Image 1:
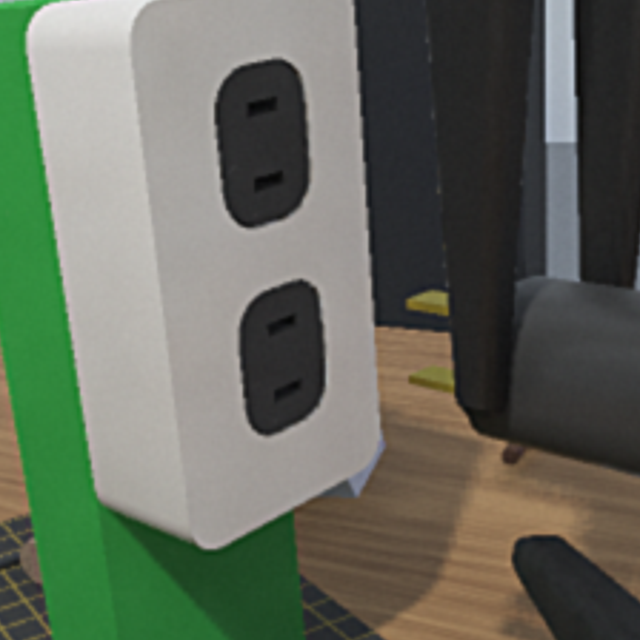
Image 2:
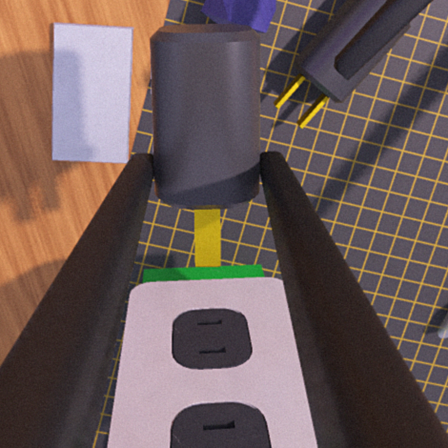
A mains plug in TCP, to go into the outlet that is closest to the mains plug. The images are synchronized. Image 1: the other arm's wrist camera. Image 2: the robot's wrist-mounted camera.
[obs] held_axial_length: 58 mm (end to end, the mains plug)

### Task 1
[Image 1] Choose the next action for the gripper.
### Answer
Turn the mains plug 3° counterclockwise, as seen from its rear end. Move the mains plug 9 mm down in the image and 3 mm farther from the camera. Then slide it straight in.
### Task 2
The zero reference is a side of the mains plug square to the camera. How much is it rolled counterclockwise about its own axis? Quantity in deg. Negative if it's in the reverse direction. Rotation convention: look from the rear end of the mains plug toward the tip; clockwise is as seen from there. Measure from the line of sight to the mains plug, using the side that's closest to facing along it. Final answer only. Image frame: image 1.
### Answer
+21
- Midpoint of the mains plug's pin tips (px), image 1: [418, 336]
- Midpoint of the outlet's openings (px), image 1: [285, 358]
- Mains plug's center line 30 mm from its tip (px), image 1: [584, 370]
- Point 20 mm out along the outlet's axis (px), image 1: [369, 379]
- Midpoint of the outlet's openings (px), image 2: [210, 335]
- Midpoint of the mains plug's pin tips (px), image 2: [208, 253]
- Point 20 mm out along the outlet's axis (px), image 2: [210, 271]
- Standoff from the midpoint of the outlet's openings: 30 mm
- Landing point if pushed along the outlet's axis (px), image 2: [209, 357]
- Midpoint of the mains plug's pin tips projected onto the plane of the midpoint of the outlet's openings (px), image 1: [284, 309]
